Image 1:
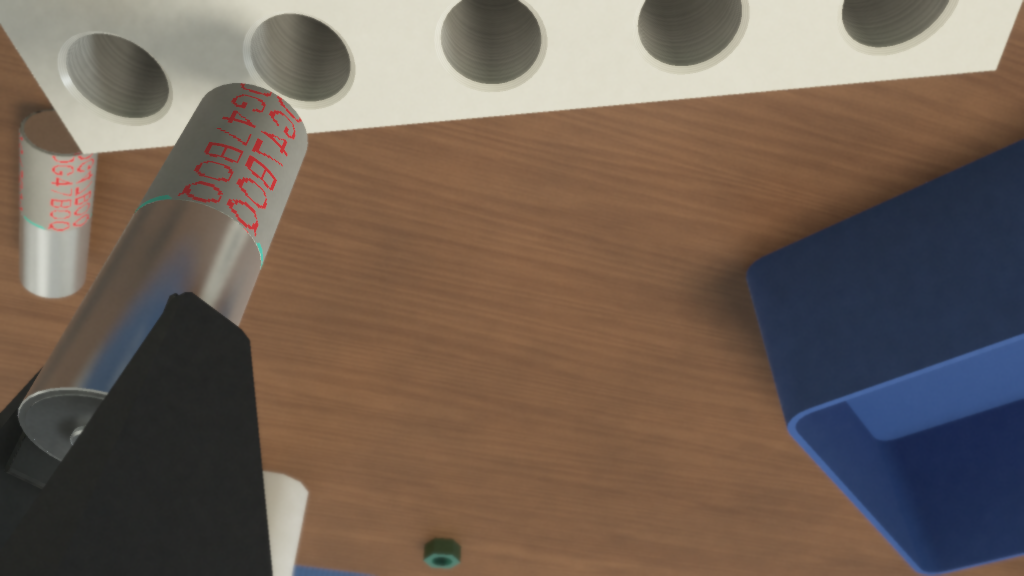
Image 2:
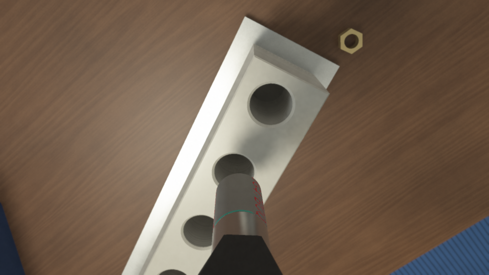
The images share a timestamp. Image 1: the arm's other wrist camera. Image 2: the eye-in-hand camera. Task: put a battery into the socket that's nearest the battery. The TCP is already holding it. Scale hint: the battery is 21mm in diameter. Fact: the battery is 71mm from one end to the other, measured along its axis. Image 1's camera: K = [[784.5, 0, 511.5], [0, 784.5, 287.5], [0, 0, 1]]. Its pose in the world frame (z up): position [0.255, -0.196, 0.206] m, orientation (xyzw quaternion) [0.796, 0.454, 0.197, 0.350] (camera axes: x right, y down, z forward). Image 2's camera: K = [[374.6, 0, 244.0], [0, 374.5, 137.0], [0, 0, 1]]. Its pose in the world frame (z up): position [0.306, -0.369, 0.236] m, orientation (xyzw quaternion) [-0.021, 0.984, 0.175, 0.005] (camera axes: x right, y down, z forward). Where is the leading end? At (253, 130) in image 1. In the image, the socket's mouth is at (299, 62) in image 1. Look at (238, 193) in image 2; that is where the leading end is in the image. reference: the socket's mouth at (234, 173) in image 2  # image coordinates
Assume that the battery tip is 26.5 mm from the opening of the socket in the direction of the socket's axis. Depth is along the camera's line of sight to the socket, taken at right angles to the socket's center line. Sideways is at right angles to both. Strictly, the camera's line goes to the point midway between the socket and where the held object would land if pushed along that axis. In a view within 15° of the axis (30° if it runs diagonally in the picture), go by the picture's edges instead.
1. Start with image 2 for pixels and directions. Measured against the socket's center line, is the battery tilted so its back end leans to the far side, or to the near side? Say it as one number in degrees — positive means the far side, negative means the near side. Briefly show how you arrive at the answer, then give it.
Leading end at (238, 193)
30 mm back along its center line: (240, 230)
If it were straight, that would be at (236, 231)
The difference has a component of 1.3 px to the near side
At about 2.21 px/mm, that's 1.3 / 2.21 = 0.6 mm
Its back end leans asin(0.6 / 30) = 1° that way, so its leading end points to the far side
So: -1
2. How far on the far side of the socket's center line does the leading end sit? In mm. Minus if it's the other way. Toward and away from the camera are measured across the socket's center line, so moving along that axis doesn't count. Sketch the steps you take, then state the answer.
Image 2: leading end at (238, 193), socket at (234, 173)
Image 1: leading end at (253, 130), socket at (299, 62)
Let g be the gap along the axis, d the offset away from image 2's camera, and s the offset to the right in image 2
s ≈ 3.0 mm
In image 2 it looks 9.2 mm out along the axis: 0.43 g + 0.9 d - 0.02 s = 9.2
In image 1 it looks 15.2 mm out along the axis: 0.56 g - 0.68 d - 0.47 s = 15.2
Solving: g = 26.7 mm, d = -2.5 mm
So: -2.5
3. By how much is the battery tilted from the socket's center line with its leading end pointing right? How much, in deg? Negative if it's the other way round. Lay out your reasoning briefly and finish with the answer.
Leading end at (238, 193)
30 mm back along its center line: (240, 230)
If it were straight, that would be at (236, 231)
The difference has a component of 3.8 px right
At about 2.59 px/mm, that's 3.8 / 2.59 = 1.5 mm
Its back end leans asin(1.5 / 30) = 3° that way, so its leading end points left
So: -3
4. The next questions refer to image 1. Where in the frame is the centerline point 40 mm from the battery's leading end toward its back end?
(182, 276)
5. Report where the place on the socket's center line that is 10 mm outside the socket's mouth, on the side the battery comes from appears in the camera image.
(290, 88)
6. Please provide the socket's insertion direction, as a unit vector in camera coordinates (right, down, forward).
[0.00, -0.74, 0.68]
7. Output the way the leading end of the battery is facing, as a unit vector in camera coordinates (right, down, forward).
[0.04, -0.71, 0.70]
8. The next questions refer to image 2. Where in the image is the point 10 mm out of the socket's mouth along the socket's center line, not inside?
(233, 181)
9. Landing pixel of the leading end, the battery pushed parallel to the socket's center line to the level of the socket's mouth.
(240, 169)
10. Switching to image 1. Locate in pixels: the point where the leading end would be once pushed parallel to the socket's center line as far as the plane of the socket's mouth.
(281, 56)
